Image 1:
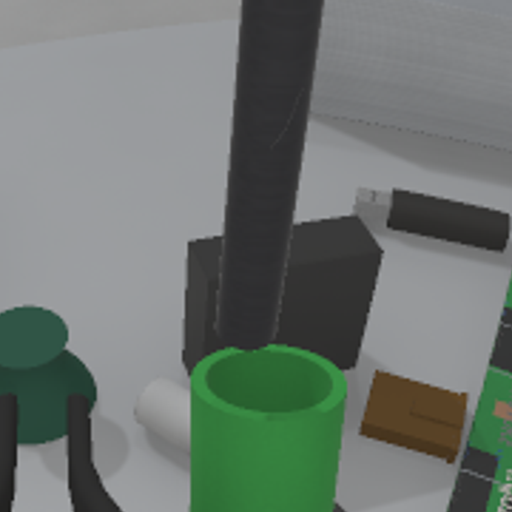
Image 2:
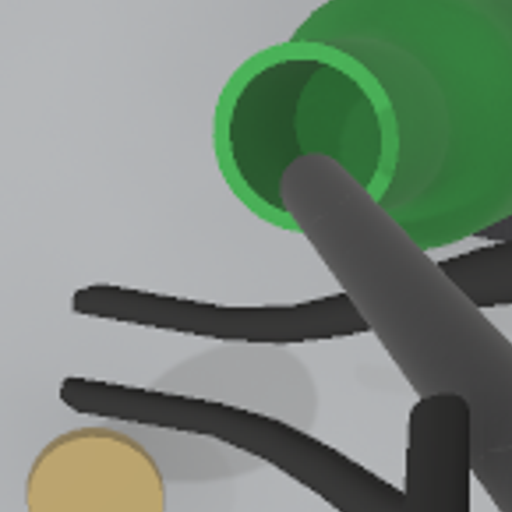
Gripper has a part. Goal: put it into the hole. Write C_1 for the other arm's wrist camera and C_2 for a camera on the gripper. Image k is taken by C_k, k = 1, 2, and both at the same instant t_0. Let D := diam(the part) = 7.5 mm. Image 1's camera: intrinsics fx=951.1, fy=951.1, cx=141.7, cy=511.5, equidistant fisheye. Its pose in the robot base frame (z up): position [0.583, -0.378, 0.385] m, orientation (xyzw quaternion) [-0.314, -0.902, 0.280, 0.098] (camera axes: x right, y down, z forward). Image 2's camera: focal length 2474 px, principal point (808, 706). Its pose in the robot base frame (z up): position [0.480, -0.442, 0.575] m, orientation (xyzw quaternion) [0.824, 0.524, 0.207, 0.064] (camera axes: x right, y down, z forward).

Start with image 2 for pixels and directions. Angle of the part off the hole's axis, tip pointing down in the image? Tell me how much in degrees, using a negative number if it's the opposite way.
-4
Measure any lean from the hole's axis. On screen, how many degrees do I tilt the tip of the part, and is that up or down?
4°, down
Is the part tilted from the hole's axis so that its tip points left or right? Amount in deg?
19° left
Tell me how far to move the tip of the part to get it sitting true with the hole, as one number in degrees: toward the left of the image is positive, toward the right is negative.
-19°
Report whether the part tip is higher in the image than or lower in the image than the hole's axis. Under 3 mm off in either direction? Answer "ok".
lower
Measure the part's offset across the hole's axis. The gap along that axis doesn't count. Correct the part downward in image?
No
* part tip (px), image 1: (245, 328)
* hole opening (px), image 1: (269, 379)
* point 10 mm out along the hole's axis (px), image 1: (273, 310)
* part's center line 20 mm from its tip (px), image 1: (261, 198)
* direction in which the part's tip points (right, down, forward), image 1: [0.00, 0.55, 0.83]
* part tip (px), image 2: (315, 189)
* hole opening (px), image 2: (305, 138)
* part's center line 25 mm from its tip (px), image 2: (344, 223)
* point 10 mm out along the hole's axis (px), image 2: (283, 143)
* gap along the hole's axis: 9.6 mm
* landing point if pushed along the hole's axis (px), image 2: (335, 183)
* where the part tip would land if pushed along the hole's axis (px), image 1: (243, 396)
